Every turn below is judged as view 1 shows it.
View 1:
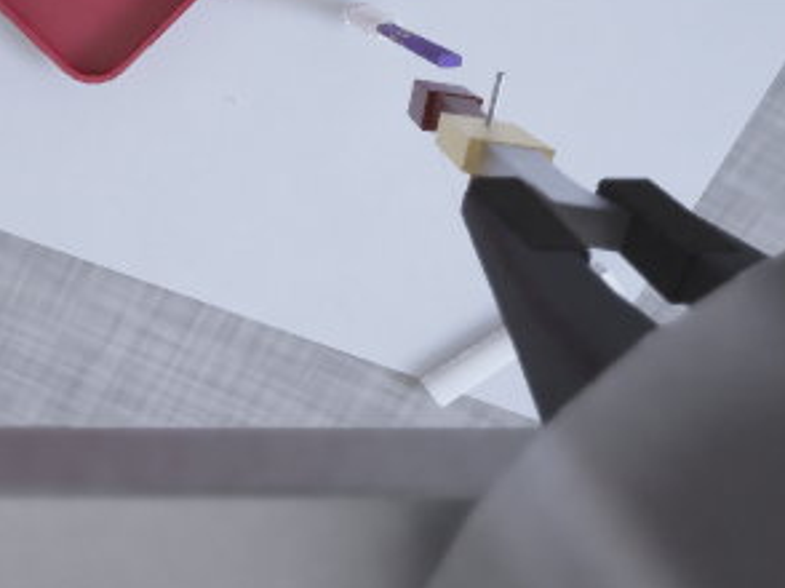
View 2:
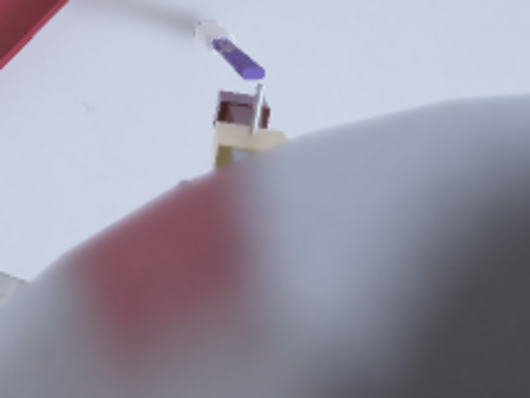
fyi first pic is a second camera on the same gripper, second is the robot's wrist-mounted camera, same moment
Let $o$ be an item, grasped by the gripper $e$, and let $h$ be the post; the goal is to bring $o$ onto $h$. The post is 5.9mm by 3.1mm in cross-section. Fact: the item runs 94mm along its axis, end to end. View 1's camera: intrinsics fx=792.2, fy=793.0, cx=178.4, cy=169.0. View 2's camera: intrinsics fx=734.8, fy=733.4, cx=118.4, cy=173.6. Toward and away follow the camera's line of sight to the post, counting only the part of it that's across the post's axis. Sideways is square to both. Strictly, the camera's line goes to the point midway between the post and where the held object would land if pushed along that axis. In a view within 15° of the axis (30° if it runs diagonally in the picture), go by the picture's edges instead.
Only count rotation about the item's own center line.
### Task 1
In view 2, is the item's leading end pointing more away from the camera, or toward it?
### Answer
away
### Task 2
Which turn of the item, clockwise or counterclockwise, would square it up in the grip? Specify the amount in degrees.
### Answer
7° counterclockwise
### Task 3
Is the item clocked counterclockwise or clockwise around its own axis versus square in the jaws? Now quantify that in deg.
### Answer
7° clockwise
